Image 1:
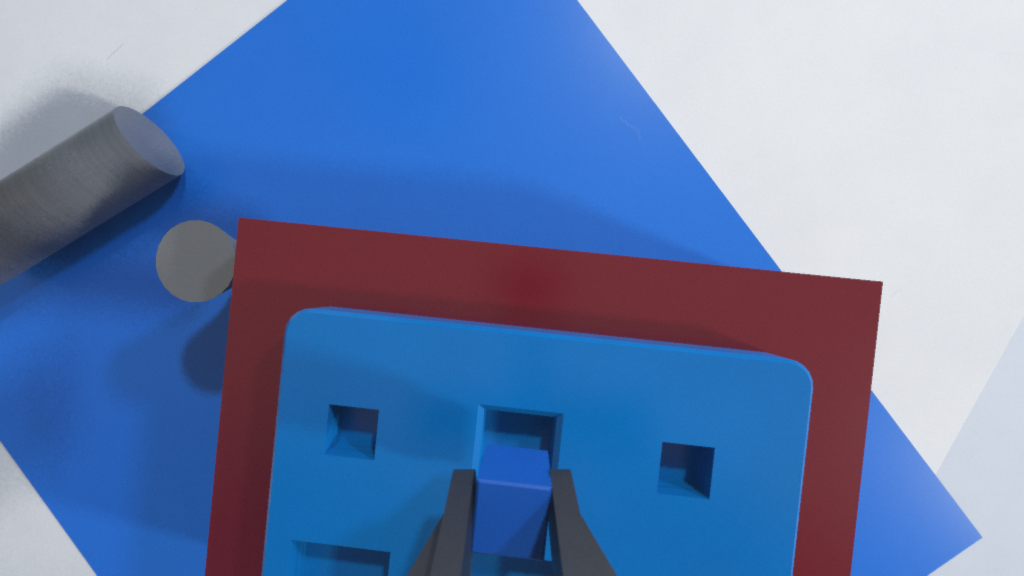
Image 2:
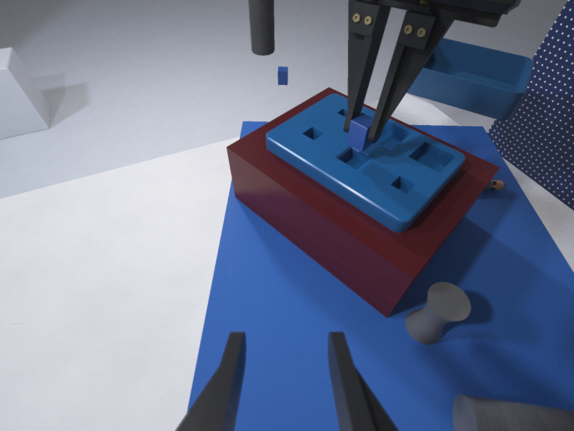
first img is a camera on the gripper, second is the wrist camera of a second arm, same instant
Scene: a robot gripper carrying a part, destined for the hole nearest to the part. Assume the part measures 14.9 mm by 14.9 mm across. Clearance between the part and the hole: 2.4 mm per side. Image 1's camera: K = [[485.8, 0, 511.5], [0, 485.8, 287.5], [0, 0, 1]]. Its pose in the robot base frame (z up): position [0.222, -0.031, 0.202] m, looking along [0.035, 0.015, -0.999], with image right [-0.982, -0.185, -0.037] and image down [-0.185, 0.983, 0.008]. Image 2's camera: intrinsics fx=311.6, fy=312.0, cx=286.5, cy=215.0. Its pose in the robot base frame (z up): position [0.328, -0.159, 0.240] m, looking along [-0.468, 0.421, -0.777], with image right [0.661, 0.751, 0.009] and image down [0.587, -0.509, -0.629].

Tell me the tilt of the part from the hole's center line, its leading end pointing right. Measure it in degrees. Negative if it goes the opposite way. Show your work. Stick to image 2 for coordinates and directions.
Leading end at (359, 144)
20 mm back along its center line: (364, 122)
If it were straight, that would be at (364, 122)
The difference has a component of 0.0 px left
At about 1.37 px/mm, that's 0.0 / 1.37 = 0.0 mm
Its rear end leans asin(0.0 / 20) = 0° that way
Answer: 0
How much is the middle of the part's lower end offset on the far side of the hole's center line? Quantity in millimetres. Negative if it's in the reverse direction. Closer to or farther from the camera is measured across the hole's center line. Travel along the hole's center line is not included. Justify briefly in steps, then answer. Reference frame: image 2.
Image 2: leading end at (359, 144), hole at (354, 157)
Image 1: leading end at (514, 477), hole at (516, 451)
Let g be the gap along the axis, d the offset away from image 2's camera, and s the offset to the right in image 2
s ≈ 1.1 mm
In image 2 it looks 10.3 mm out along the axis: 0.78 g + 0.63 d = 10.3
In image 1 it looks 6.0 mm out along the axis: 0.33 g + 0.85 d + 0.42 s = 6.0
Solving: g = 11.6 mm, d = 2.0 mm
Answer: 2.0
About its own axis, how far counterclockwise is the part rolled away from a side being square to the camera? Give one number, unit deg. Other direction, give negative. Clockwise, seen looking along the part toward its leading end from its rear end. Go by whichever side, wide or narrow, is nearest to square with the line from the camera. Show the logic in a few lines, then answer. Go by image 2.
Across its leading end, its midline runs from (352, 140) to (366, 148)
Square to the camera, that would run from (350, 142) to (368, 146)
So it's rolled about 27° clockwise
Answer: -27
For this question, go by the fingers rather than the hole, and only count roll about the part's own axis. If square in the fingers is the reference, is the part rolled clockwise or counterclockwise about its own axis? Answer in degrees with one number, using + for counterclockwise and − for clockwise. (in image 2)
-6
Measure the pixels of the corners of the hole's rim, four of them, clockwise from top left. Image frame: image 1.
(483, 410), (557, 418), (549, 491), (476, 483)
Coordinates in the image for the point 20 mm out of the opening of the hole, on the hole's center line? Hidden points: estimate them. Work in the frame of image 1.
(514, 481)
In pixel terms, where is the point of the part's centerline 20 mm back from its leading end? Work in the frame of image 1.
(511, 516)
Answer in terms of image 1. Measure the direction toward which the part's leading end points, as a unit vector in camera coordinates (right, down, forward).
[0.04, -0.01, 1.00]
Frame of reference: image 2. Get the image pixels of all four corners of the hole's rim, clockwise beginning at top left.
(337, 157), (352, 146), (371, 156), (357, 168)
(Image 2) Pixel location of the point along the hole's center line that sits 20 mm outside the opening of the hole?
(359, 136)
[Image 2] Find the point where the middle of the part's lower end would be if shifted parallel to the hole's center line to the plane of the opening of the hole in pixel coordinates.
(356, 155)
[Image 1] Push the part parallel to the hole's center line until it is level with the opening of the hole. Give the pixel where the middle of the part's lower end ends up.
(515, 459)
